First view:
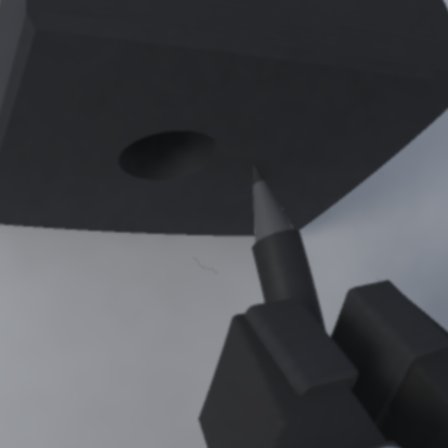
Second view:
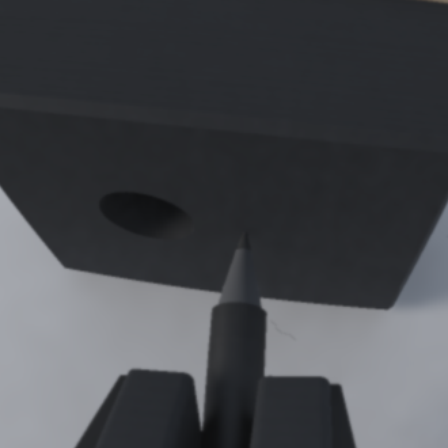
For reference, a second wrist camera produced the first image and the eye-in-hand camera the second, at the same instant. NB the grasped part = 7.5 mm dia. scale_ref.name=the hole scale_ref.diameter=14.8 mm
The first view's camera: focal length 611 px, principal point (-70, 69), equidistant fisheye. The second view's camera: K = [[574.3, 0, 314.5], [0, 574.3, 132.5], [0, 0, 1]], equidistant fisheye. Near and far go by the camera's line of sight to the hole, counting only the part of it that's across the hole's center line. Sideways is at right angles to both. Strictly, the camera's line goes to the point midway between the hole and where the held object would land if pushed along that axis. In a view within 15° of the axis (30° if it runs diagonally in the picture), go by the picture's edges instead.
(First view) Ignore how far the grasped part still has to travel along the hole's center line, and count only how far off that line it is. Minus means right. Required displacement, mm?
12 mm

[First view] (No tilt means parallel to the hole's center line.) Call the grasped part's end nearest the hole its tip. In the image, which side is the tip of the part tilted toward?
Left

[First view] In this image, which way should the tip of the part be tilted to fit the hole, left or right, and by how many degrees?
Right, 6 degrees

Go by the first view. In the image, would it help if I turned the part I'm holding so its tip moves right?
Yes

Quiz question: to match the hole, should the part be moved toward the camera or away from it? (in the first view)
Toward it
